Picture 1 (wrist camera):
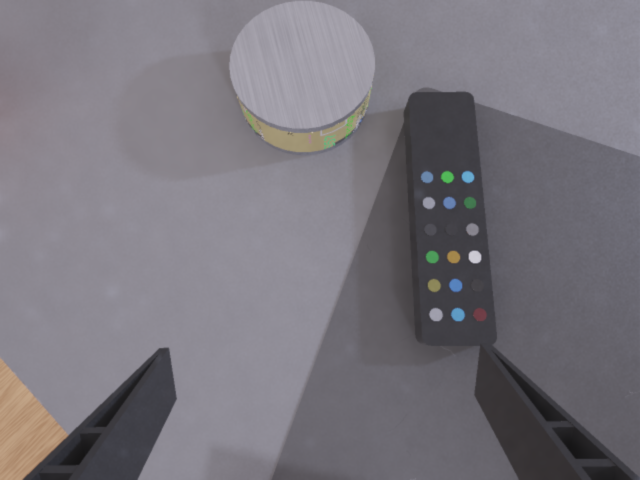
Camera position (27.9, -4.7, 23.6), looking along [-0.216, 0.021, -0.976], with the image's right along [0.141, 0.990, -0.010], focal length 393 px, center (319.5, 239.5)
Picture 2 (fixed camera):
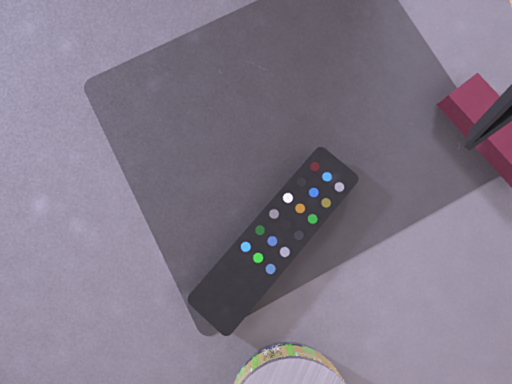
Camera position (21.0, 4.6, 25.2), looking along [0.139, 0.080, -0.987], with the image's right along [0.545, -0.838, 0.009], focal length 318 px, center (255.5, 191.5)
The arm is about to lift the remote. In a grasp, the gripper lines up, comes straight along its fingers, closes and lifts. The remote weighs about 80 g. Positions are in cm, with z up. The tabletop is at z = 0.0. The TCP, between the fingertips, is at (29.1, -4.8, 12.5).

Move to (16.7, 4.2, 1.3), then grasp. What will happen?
It's held firmly, and lifts cleanly.

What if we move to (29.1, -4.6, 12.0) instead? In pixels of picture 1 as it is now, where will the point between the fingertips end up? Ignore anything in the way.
(334, 368)

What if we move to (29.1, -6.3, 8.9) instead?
(283, 366)
